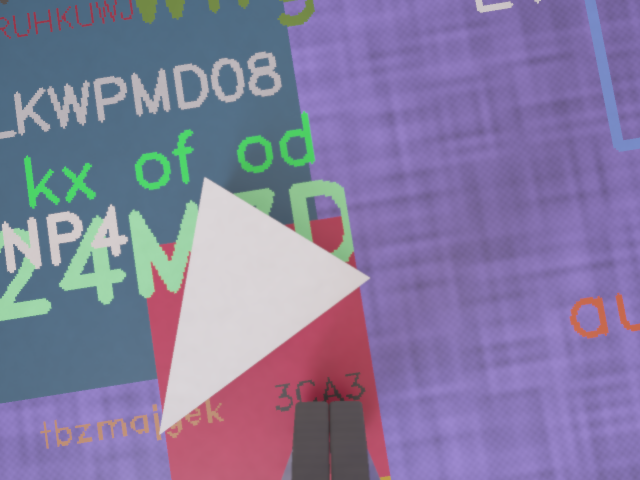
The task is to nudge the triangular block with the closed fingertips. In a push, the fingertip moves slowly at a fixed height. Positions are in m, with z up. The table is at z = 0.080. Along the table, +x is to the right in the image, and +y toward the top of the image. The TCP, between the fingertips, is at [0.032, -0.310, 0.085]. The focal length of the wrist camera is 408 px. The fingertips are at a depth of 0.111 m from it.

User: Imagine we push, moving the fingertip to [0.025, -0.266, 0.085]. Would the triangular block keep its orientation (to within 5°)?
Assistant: No
